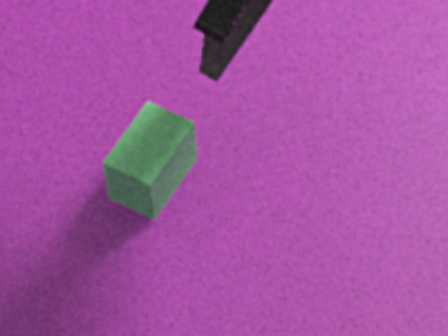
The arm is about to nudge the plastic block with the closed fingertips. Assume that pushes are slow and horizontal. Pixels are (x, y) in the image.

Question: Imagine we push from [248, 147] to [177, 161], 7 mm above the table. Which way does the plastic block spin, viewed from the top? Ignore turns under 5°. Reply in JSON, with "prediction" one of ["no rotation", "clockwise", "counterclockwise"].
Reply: {"prediction": "counterclockwise"}
